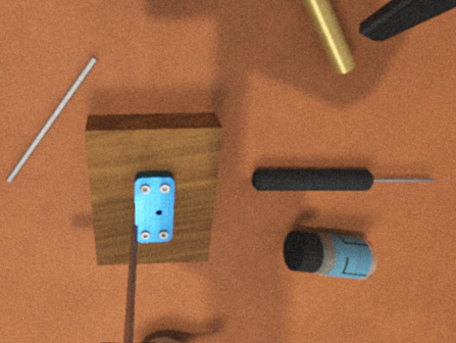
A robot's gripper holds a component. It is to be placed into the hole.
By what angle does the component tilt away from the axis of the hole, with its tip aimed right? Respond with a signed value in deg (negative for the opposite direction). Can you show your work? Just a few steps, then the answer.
Tip at [134, 226]
50 mm back along its center line: [129, 316]
If it were straight, that would be at [138, 325]
The difference has a component of 8.0 px left
At about 3.0 px/mm, that's 8.0 / 3.0 = 2.7 mm
Its rear end leans asin(2.7 / 50) = 3° that way, so its tip points right
Final answer: 3
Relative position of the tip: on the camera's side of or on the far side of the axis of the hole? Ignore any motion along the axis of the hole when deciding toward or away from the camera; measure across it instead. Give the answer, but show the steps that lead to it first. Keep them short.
Tip at [134, 226], hole at [159, 212]
Gap along the axis ≈ 12.2 mm
Pushed straight in, it lands at [134, 209]
Its miss has a component of 4.9 px towards the camera
Scale that way ≈ 1.64 px/mm
Offset = 4.9 / 1.64 = 3.0 mm
Final answer: Camera's side
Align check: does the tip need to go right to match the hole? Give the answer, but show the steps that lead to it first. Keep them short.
Tip at [134, 226], hole at [159, 212]
Gap along the axis ≈ 12.2 mm
Pushed straight in, it lands at [134, 209]
Its miss has a component of 24.4 px left
Scale that way ≈ 2.08 px/mm
Offset = 24.4 / 2.08 = 11.7 mm
Final answer: Yes
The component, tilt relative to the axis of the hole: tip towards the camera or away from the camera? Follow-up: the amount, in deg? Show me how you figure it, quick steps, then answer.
If it were straight, the component would be seen about 41° from end-on
It's seen about 36° from end-on
Its rear end leans 41 - 36 = 5° towards the camera, so its tip points away from the camera
Final answer: Away, 5 degrees
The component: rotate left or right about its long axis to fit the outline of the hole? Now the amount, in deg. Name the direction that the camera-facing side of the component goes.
Unclear from this view: somewhere between 15 degrees left and 28 degrees right. I'd look again from closer, or from another side.
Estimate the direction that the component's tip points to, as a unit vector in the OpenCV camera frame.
[0.00, -0.42, 0.91]
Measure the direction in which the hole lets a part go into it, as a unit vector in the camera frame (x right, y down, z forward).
[-0.06, -0.50, 0.87]
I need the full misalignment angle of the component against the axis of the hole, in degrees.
6 degrees
